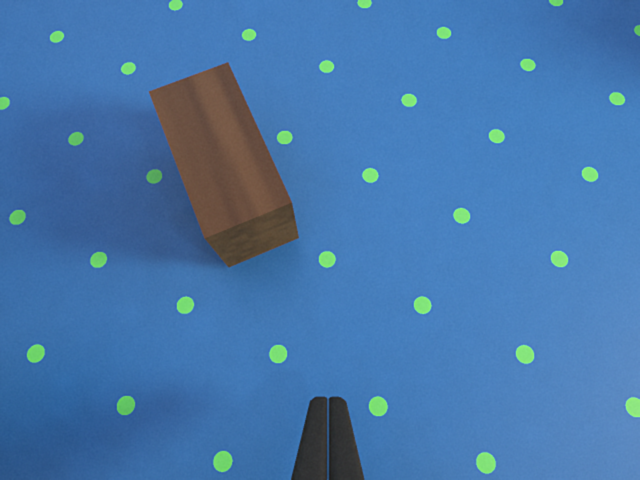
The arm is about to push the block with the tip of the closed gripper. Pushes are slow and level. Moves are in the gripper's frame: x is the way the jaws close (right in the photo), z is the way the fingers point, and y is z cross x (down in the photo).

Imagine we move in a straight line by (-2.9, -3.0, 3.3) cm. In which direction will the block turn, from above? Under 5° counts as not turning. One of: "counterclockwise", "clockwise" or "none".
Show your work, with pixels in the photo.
The push goes from (328, 405) to (208, 205).
In the photo, it goes mostly up.
The center of mass is at (228, 169). Projected to the push's height, it's at (225, 163).
The push's line passes left of the center of mass.
Pushing up, left of the center of mass, turns it clockwise.
Answer: clockwise

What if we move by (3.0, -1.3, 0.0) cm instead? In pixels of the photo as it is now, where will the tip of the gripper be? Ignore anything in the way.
(485, 360)

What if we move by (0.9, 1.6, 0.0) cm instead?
(366, 454)
